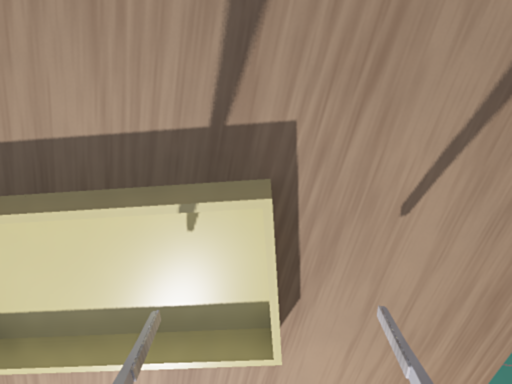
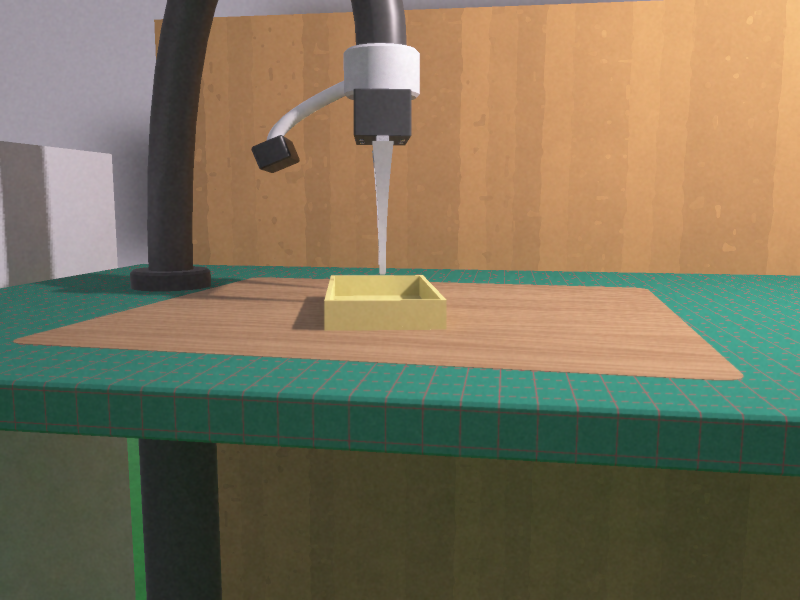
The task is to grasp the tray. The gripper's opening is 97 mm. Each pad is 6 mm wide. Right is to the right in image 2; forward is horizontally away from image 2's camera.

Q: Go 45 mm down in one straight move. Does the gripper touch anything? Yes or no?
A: Yes
